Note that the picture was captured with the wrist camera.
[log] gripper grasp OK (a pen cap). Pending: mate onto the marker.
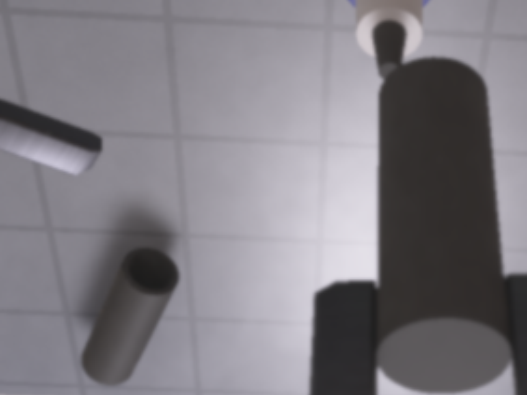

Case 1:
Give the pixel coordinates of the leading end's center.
x=432, y=96
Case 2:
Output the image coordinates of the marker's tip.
x=389, y=72
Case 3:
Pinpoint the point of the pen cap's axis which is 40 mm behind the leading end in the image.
x=442, y=333
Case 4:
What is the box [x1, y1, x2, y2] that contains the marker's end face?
[378, 63, 400, 80]
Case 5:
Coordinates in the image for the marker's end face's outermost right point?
x=400, y=71
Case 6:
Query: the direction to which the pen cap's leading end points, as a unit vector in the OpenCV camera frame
[0.00, -0.74, 0.68]
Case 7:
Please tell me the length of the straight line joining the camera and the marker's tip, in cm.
17.0 cm
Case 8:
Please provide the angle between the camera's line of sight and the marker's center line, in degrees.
40°
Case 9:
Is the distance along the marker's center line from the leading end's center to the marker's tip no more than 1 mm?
No
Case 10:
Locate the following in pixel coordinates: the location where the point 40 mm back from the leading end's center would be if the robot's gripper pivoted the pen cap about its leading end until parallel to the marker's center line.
x=443, y=324
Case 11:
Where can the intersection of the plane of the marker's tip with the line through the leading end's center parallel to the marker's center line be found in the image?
x=431, y=56
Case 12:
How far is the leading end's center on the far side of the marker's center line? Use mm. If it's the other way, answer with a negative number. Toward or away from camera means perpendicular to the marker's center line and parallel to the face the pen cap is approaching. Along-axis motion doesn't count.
-2.8
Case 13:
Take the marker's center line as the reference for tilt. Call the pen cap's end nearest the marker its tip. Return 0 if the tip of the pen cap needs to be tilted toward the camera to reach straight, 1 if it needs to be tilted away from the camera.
1
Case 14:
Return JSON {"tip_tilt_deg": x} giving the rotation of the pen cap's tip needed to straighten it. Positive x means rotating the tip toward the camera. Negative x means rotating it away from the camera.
{"tip_tilt_deg": -3}
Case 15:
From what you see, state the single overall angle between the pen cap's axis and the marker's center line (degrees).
3°
